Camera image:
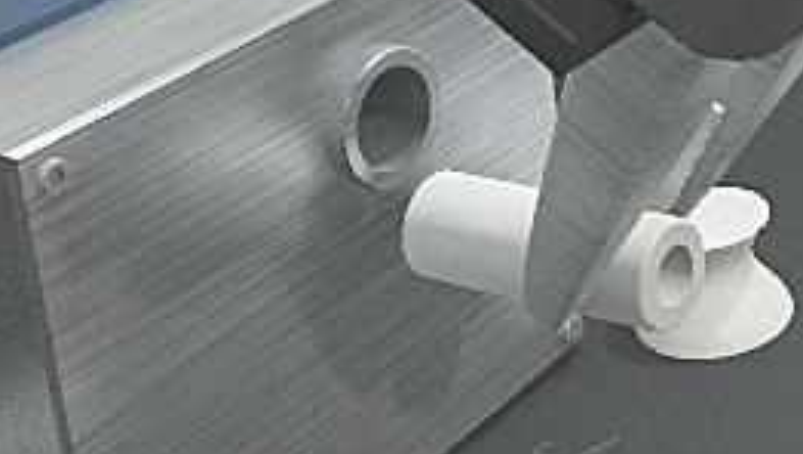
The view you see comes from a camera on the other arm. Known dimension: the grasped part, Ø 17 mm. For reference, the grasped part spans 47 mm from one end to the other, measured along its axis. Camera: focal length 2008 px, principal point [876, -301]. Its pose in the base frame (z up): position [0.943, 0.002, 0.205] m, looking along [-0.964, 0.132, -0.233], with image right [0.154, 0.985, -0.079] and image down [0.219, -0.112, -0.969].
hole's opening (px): [394, 118]
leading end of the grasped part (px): [439, 223]
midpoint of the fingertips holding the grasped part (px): [594, 277]
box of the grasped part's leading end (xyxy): [402, 170, 473, 276]
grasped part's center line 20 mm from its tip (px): [534, 244]
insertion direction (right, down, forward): [-0.87, -0.05, 0.49]
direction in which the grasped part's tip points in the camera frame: [-0.87, -0.04, 0.50]
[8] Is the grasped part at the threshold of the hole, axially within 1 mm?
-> no
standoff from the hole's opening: 6 mm
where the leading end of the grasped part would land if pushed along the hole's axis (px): [410, 217]
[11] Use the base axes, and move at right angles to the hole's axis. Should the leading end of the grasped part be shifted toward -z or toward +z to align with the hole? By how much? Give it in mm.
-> 18 mm +z
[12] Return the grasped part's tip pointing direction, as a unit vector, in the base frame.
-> [-0.62, -0.78, -0.01]
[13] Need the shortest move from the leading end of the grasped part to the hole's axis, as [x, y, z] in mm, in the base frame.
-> [0.3, -0.2, 17.8]
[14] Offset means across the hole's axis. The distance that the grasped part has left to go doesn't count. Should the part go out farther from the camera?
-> No
